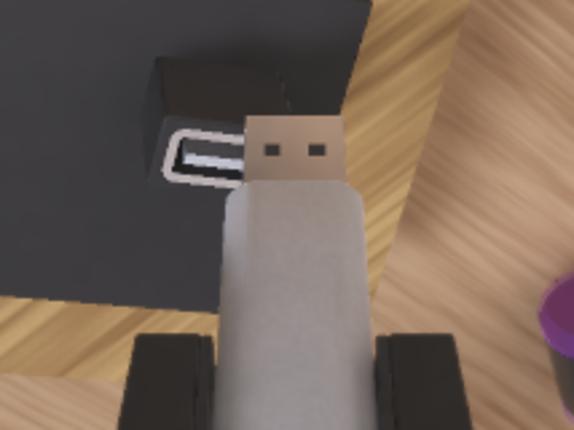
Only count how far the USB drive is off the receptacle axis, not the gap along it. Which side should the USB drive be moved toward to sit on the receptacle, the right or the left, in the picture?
left

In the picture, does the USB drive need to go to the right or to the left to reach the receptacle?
It needs to go to the left.

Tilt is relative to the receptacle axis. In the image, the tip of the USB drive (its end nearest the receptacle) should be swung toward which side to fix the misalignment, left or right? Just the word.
left

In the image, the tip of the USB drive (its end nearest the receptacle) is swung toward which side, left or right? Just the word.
right

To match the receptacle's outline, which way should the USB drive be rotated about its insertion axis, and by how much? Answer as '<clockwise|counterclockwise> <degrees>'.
clockwise 16

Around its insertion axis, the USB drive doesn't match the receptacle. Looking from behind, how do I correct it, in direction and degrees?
Clockwise by 16°

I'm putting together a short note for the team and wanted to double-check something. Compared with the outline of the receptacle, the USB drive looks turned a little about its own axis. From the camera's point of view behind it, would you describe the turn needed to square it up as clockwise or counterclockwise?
Clockwise

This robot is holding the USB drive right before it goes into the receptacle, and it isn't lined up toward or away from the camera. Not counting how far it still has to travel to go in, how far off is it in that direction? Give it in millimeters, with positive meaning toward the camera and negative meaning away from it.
+4 mm

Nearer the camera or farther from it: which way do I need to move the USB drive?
Farther from it.

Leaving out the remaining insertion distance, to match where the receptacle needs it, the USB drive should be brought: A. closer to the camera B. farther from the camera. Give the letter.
B

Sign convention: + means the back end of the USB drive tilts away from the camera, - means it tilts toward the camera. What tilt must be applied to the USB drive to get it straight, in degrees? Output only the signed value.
-11
